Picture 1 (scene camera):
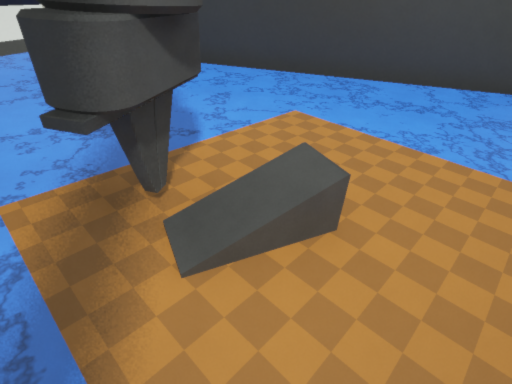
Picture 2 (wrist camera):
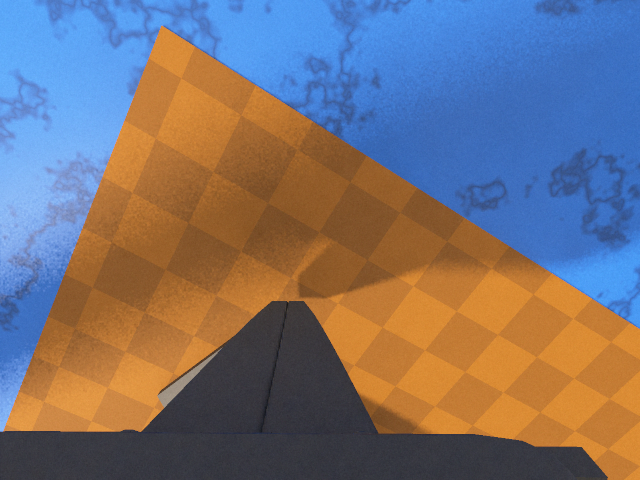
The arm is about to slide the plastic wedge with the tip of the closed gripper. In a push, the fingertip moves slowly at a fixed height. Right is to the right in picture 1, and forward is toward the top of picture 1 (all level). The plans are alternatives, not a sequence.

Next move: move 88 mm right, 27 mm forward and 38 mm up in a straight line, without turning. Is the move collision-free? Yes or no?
Yes

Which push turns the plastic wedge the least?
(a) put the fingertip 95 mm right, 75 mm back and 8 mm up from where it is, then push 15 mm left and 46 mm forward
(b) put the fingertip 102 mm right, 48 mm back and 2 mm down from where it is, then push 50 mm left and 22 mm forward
(a)

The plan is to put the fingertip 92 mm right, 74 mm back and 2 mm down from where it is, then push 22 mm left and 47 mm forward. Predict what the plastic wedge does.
It slides, and turns clockwise by about 20° (seen from above).

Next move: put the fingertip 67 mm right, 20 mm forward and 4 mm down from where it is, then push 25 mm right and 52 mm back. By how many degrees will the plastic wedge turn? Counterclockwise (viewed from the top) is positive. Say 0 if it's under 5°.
-29

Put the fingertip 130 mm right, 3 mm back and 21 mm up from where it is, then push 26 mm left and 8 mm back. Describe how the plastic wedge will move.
It slides along with almost no turn.

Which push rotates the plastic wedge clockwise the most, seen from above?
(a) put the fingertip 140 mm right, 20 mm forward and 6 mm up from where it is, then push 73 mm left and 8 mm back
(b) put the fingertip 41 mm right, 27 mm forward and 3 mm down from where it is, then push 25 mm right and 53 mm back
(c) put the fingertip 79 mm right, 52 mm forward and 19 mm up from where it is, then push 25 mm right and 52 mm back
(c)
